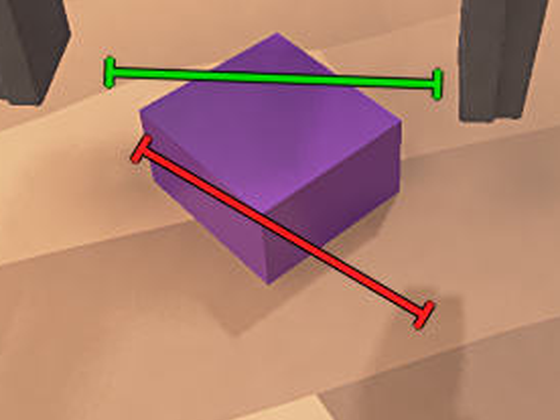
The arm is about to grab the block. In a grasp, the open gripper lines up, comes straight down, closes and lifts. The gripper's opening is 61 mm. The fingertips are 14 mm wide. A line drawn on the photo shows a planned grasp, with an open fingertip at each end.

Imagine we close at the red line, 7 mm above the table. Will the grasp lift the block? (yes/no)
yes
